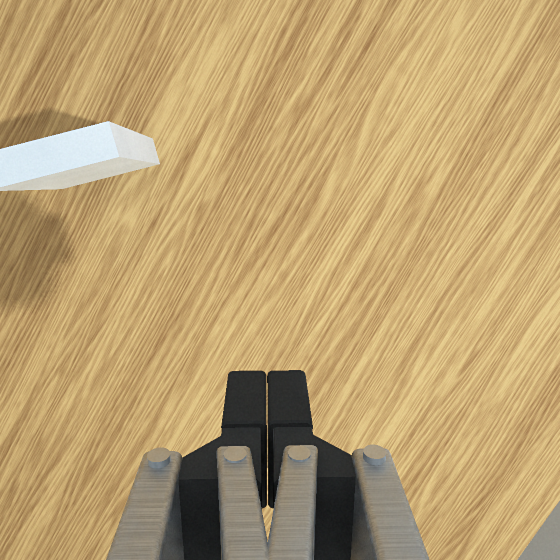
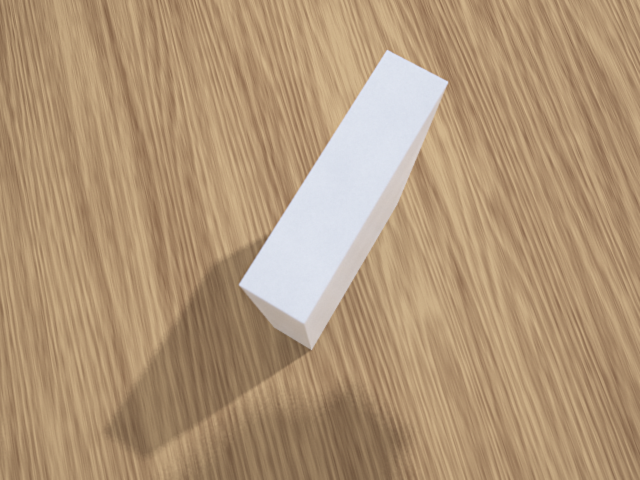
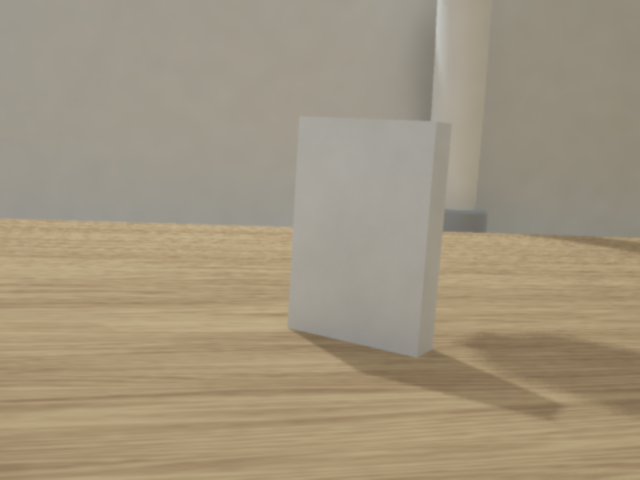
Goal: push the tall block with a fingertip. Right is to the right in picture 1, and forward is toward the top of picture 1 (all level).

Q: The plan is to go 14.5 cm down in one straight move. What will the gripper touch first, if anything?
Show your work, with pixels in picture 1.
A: Path of the gripper's tip: [267, 409] to [266, 297]
Height above the table: 21.6 cm to 7.1 cm
Nothing is in the way.
Answer: Nothing
